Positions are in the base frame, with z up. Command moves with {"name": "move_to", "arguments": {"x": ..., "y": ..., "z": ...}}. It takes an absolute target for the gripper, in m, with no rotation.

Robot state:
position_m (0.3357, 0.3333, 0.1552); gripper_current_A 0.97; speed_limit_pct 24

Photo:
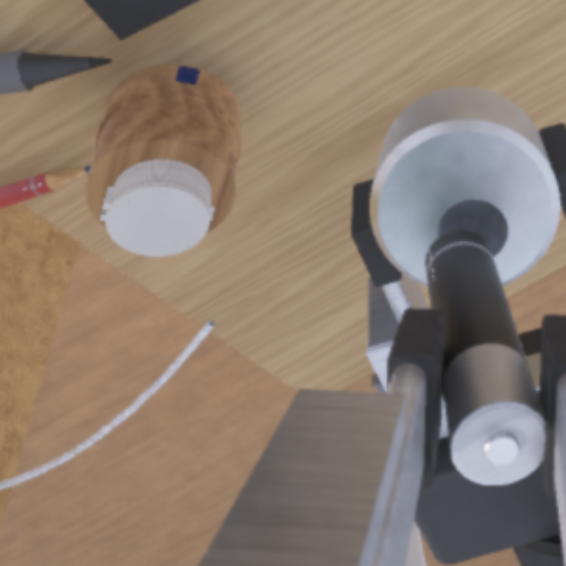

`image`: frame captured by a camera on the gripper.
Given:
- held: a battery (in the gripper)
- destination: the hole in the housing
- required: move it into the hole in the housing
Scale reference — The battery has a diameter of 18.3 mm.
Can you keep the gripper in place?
{"name": "move_to", "arguments": {"x": 0.3357, "y": 0.3333, "z": 0.1552}}
